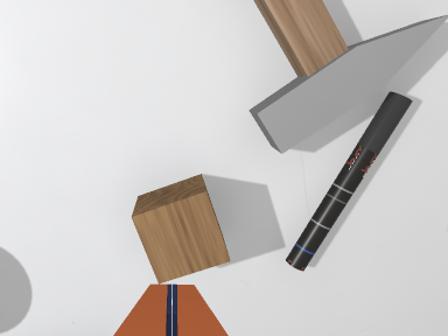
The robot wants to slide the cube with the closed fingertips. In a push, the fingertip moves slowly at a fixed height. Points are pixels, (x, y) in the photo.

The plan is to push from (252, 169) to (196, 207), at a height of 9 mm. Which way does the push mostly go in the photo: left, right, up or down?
left

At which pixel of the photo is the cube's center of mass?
(181, 226)

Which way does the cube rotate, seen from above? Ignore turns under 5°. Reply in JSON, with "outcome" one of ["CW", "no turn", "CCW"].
{"outcome": "no turn"}
